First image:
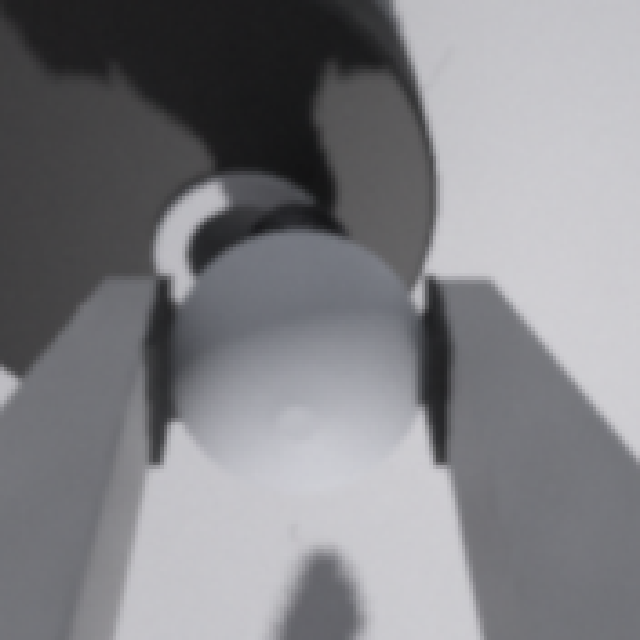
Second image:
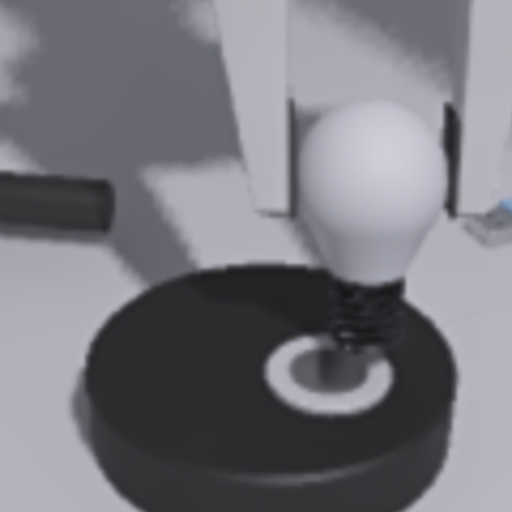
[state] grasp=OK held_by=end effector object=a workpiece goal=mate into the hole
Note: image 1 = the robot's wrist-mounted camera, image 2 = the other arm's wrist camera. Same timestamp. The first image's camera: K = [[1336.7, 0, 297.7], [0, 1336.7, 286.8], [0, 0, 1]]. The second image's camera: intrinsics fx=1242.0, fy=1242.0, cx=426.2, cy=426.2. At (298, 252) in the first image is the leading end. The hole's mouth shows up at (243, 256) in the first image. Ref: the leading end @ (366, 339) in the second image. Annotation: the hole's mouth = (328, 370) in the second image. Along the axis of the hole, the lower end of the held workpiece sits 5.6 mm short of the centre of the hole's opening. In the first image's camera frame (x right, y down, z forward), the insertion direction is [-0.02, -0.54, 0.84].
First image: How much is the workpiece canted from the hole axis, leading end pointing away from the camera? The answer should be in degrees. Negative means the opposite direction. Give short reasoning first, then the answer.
If it were straight, the workpiece would be seen about 32° from end-on
It's seen about 22° from end-on
Its rear end leans 32 - 22 = 10° nearer to the camera, so its leading end points further from the camera
Final answer: 10

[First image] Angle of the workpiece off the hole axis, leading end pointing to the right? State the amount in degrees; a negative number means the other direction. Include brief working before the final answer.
Leading end at (298, 252)
50 mm back along its center line: (298, 412)
If it were straight, that would be at (306, 473)
The difference has a component of 8.7 px to the left
At about 8.56 px/mm, that's 8.7 / 8.56 = 1.0 mm
Its rear end leans asin(1.0 / 50) = 1° that way, so its leading end points to the right
Final answer: 1

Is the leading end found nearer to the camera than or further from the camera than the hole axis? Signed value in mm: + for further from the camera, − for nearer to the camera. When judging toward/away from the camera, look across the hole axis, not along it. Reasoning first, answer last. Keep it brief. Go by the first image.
The first image: leading end at (298, 252), hole at (243, 256)
The second image: leading end at (366, 339), hole at (328, 370)
Let g be the gap along the axis, d the offset away from the first image's camera, and s the offset to the right in the first image
s ≈ 8.3 mm
In the first image it looks -0.8 mm out along the axis: 0.53 g + 0.85 d - 0.03 s = -0.8
In the second image it looks 7.3 mm out along the axis: 0.81 g - 0.59 d + 0.04 s = 7.3
Solving: g = 5.6 mm, d = -4.1 mm
Final answer: -4.1

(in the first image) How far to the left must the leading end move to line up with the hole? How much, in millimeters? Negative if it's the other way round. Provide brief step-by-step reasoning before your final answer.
Leading end at (298, 252), hole at (243, 256)
Gap along the axis ≈ 5.6 mm
Pushed straight in, it lands at (297, 233)
Its miss has a component of 53.6 px to the right
Scale that way ≈ 6.5 px/mm
Offset = 53.6 / 6.5 = 8.2 mm
Final answer: 8.2

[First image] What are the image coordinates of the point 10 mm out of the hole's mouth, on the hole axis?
(242, 291)

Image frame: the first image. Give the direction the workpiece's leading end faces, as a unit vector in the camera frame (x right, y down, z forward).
[0.00, -0.39, 0.92]

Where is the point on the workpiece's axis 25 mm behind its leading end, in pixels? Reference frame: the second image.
(369, 232)

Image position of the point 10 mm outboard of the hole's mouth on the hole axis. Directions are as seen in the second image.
(330, 333)

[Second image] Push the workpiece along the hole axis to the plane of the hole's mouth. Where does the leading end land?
(364, 359)

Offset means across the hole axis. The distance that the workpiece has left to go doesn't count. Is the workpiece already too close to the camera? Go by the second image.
No
